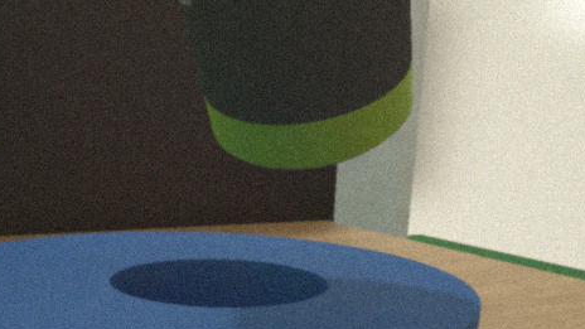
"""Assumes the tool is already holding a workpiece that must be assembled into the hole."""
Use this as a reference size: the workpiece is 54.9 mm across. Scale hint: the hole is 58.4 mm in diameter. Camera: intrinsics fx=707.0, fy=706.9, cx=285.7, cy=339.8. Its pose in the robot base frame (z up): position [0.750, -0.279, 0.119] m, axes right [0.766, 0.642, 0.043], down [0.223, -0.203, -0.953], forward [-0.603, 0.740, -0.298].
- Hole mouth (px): (220, 279)
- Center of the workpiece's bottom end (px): (312, 115)
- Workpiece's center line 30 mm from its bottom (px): (296, 4)
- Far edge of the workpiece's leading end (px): (300, 72)
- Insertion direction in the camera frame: [-0.04, 0.95, 0.30]
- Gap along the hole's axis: 43.4 mm
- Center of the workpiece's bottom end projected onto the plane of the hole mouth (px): (304, 270)
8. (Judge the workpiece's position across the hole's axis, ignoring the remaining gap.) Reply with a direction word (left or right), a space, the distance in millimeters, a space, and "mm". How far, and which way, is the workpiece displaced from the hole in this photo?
right 23.4 mm
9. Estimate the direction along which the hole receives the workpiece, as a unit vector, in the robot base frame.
[0.00, 0.00, -1.00]
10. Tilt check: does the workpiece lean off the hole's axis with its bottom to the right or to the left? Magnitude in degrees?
Right, 12°
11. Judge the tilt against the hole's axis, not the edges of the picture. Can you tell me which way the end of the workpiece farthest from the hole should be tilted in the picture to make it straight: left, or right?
Right
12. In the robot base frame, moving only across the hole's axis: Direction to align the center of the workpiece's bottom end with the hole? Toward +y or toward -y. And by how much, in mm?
-y, 28.0 mm
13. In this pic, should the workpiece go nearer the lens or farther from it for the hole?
Nearer
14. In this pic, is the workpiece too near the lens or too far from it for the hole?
Too far
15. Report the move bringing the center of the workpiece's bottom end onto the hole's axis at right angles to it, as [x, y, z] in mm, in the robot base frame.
[-6.5, -28.0, 0.0]
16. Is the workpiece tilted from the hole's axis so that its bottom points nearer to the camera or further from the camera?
Further
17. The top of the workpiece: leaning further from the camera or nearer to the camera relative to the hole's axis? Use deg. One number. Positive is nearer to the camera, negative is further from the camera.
30
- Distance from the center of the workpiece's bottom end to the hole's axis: 28.8 mm
